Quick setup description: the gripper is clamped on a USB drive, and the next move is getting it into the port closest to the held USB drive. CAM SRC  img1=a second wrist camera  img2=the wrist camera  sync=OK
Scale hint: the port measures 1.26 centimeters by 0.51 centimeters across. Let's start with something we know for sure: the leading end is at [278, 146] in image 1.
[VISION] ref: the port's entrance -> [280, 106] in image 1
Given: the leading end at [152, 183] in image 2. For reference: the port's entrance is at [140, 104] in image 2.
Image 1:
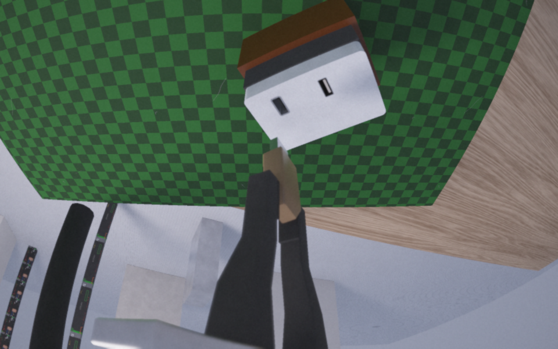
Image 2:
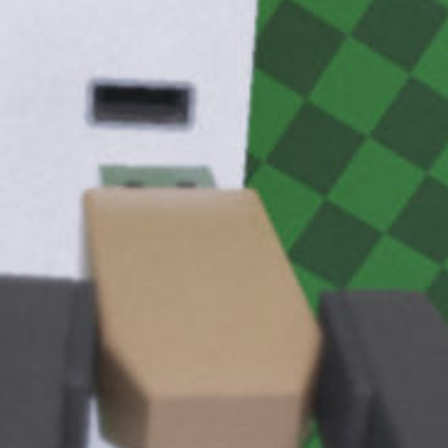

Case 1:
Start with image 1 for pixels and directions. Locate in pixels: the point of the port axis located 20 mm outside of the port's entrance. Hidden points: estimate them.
[281, 127]
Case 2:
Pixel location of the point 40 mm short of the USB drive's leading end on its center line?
[282, 204]
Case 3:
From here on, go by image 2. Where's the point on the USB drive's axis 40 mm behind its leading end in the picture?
[211, 393]
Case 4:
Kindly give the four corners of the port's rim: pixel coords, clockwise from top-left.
[93, 83], [190, 87], [187, 125], [91, 121]
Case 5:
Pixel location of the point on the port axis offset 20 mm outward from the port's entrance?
[146, 153]
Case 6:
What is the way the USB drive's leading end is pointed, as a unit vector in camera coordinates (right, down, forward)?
[-0.12, -0.28, 0.95]
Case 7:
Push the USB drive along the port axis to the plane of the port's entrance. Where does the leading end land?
[141, 93]
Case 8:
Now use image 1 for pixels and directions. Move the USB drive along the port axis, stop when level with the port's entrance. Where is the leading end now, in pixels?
[278, 107]
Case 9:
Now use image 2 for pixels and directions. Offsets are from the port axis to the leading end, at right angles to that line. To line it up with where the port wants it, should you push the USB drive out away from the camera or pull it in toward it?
Push out
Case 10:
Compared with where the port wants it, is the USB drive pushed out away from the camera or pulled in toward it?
Pulled in
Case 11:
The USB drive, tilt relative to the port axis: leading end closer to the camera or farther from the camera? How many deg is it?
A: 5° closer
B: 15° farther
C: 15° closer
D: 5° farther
A
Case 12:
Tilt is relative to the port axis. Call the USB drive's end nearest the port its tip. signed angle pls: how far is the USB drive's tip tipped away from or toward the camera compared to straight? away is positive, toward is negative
-5°
